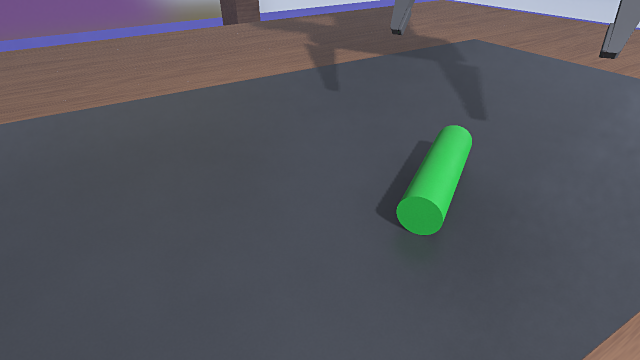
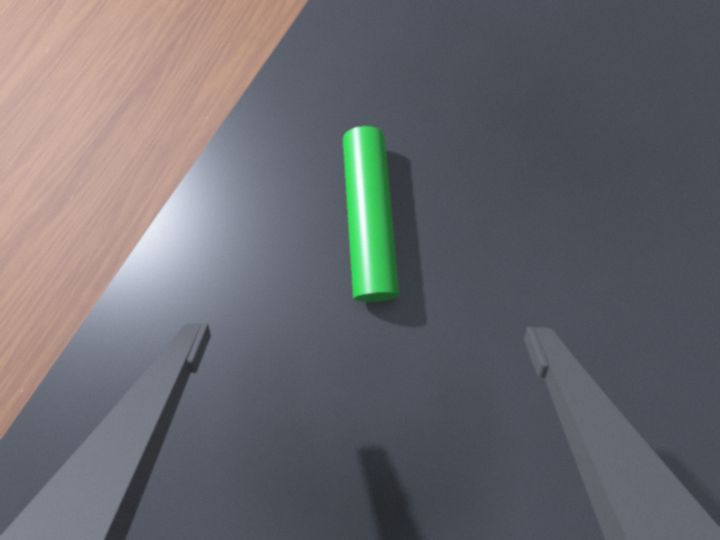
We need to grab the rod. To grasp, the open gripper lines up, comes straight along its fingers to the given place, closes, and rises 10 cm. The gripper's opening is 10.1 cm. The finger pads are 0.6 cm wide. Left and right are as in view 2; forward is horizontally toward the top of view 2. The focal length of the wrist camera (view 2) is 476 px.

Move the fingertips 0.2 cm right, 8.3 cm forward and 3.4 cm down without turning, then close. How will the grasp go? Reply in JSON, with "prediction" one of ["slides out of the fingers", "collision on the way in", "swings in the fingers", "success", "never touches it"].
{"prediction": "never touches it"}

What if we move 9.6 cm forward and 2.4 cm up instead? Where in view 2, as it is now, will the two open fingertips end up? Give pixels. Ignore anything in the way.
(210, 25) and (522, 26)

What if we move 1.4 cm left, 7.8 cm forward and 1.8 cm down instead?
(206, 140) and (458, 142)

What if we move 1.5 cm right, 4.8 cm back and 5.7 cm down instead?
(280, 464) and (526, 467)

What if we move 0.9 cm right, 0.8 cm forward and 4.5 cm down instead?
(266, 324) and (509, 327)

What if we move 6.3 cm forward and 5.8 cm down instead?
(259, 212) and (473, 214)

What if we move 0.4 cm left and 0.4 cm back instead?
(197, 341) and (514, 344)

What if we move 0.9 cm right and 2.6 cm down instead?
(254, 338) and (525, 341)
